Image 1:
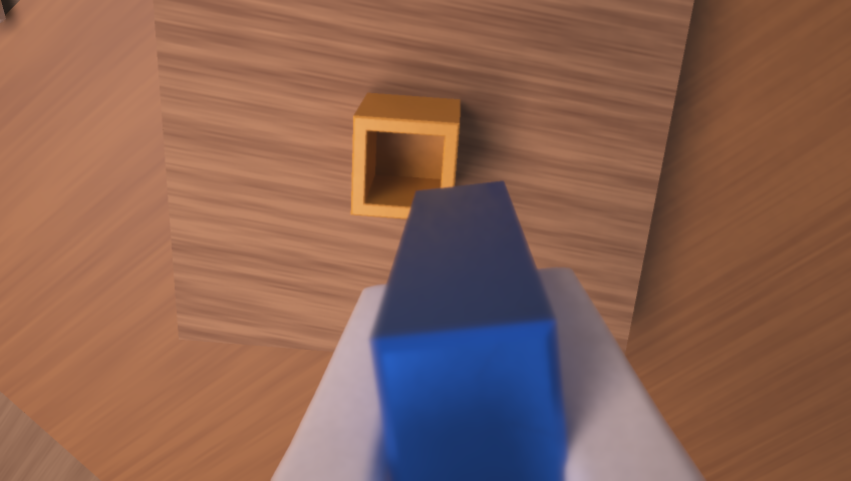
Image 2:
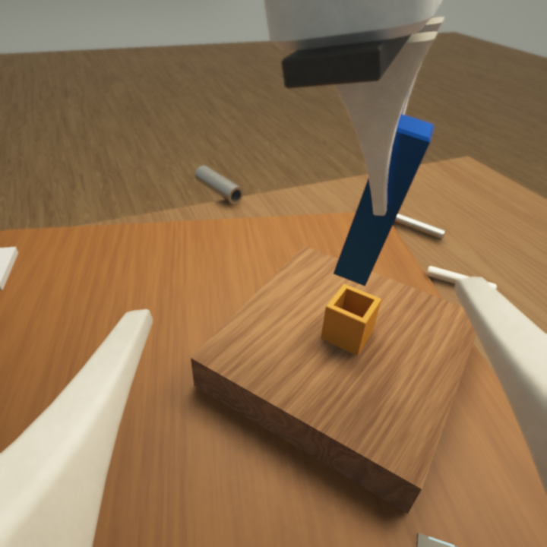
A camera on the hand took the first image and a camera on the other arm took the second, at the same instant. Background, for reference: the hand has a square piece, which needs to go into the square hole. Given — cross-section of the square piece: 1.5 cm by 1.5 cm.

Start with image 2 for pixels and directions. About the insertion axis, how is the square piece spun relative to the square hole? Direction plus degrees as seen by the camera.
CCW 11°
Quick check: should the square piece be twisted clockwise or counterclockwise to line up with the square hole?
clockwise
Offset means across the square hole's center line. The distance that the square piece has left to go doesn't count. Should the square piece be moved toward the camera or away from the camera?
away from the camera
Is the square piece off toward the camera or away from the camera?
toward the camera
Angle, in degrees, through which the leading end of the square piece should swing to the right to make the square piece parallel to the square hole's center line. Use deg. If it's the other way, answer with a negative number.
8
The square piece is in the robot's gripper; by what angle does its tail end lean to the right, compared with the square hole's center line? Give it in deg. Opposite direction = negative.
8
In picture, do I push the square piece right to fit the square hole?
Yes
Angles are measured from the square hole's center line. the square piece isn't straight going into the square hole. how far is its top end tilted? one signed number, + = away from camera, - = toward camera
-2°
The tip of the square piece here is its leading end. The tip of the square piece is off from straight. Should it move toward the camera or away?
toward
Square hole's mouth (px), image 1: [403, 171]
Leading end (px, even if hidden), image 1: [464, 227]
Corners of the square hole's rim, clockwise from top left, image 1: [366, 130], [444, 136], [439, 209], [364, 204]
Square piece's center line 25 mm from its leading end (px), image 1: [466, 266]
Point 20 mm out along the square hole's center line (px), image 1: [395, 202]
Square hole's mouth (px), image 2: [354, 302]
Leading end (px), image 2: [352, 271]
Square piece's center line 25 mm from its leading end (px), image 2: [369, 228]
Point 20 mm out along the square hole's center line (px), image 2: [360, 272]
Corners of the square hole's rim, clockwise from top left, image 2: [346, 288], [374, 299], [362, 317], [333, 305]
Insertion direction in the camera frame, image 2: [-0.04, 0.78, 0.63]
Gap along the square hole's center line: 29 mm
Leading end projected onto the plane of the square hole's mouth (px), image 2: [343, 316]
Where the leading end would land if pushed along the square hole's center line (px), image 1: [464, 177]
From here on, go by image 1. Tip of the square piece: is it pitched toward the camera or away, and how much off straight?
Away, 8°
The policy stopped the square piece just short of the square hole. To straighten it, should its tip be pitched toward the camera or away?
Its tip should be pitched toward the camera.
